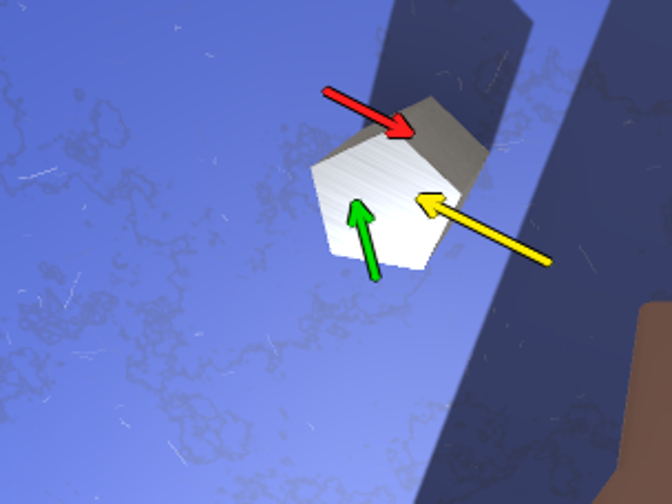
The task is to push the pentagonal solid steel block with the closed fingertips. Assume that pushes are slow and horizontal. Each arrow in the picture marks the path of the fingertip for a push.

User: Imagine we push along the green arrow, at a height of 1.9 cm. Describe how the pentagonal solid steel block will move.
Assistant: It slides, and turns clockwise by about 25° (seen from above).
